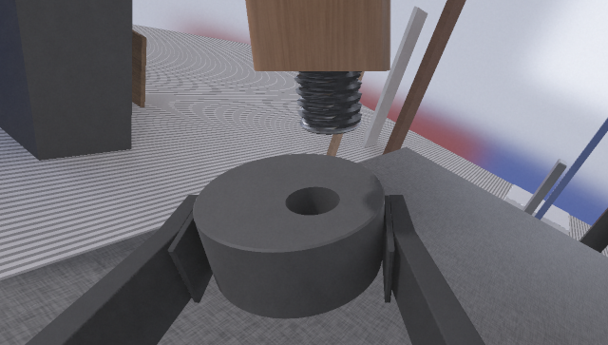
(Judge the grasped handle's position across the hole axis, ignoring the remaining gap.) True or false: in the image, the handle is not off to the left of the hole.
True
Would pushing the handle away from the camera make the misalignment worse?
No
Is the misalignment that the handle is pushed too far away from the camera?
No
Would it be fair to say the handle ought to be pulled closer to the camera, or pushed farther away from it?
pushed
